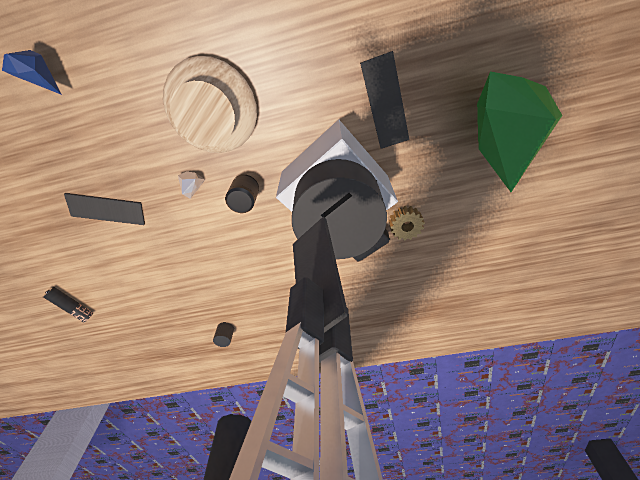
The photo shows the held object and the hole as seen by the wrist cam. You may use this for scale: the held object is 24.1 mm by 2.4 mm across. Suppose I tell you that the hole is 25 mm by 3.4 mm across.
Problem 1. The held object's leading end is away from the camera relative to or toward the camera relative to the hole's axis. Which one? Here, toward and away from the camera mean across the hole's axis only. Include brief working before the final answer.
Tip at (309, 231), hole at (336, 205)
Gap along the axis ≈ 40.1 mm
Pushed straight in, it lands at (310, 197)
Its miss has a component of 8.8 px toward the camera
Scale that way ≈ 1.36 px/mm
Offset = 8.8 / 1.36 = 6.5 mm
Final answer: Toward

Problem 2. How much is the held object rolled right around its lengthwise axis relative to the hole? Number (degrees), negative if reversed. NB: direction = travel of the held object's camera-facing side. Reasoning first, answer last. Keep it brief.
Across its tip, its midline runs from (294, 244) to (324, 217)
Matched to the hole, that would run from (293, 244) to (325, 218)
So it's rolled about 2° left
Final answer: -2

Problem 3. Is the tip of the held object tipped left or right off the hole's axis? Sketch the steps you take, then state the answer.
Tip at (309, 231)
30 mm back along its center line: (314, 267)
If it were straight, that would be at (307, 266)
The difference has a component of 7.0 px right
At about 2.1 px/mm, that's 7.0 / 2.1 = 3.3 mm
Its tail end leans asin(3.3 / 30) = 6° that way, so its tip points left
Final answer: Left

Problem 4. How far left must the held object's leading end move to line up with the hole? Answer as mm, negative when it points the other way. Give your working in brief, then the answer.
Tip at (309, 231), hole at (336, 205)
Gap along the axis ≈ 40.1 mm
Pushed straight in, it lands at (310, 197)
Its miss has a component of 25.2 px left
Scale that way ≈ 1.53 px/mm
Offset = 25.2 / 1.53 = 16.5 mm
Final answer: -16.5
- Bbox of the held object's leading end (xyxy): [292, 216, 326, 245]
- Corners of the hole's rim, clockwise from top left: (320, 215), (349, 192), (352, 195), (323, 218)
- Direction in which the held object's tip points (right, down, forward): [-0.11, -0.59, 0.80]
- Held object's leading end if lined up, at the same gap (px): (338, 240)
